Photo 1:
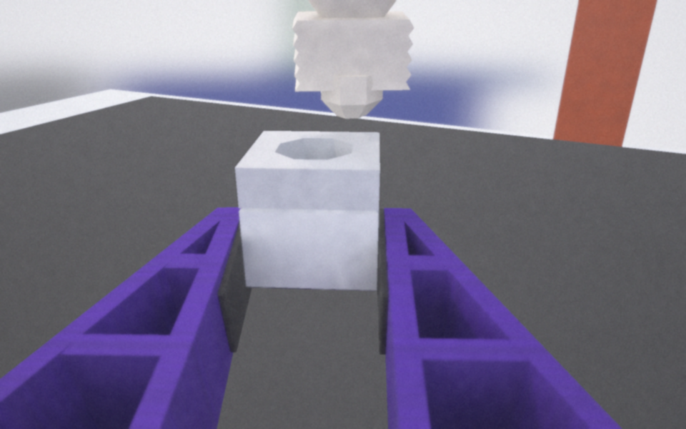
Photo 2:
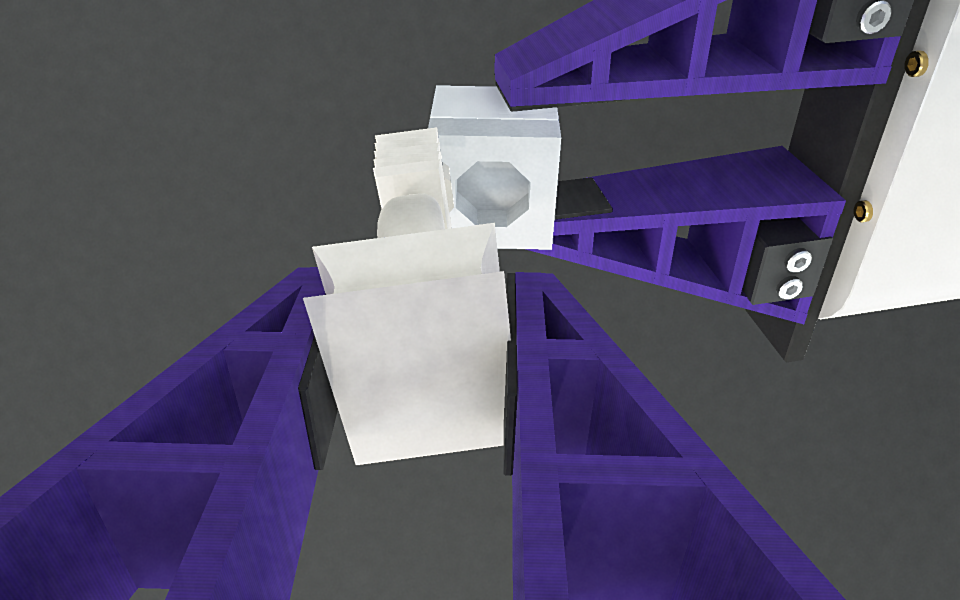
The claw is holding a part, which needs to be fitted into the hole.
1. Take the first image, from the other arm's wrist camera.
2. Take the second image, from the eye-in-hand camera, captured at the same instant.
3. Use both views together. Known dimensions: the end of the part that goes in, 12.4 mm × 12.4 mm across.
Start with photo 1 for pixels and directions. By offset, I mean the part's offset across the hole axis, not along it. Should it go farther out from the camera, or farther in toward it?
Farther in toward the camera, 13.6 mm.

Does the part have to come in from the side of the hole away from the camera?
Yes

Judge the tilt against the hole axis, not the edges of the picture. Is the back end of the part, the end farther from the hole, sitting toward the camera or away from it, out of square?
Toward the camera

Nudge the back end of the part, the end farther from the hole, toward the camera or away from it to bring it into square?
Away from it

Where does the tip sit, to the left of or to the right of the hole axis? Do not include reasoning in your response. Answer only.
Right

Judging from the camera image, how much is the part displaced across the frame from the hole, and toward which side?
7.3 mm toward the right

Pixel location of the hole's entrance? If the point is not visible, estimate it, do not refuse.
(314, 148)

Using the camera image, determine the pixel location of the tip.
(351, 113)

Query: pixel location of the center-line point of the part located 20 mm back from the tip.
(351, 12)

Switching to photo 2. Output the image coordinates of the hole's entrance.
(492, 195)

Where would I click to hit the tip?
(415, 173)

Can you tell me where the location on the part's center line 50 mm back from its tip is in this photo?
(422, 355)

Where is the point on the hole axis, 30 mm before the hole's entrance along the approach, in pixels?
(490, 289)

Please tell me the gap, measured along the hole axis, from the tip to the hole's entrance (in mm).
3.5 mm

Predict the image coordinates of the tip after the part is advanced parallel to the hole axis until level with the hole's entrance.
(417, 164)

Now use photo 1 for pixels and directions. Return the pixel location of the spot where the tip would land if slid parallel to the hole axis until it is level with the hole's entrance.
(350, 129)

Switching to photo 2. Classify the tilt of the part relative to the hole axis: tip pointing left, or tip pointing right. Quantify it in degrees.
Left, 6°

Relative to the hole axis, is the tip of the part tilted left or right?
Left
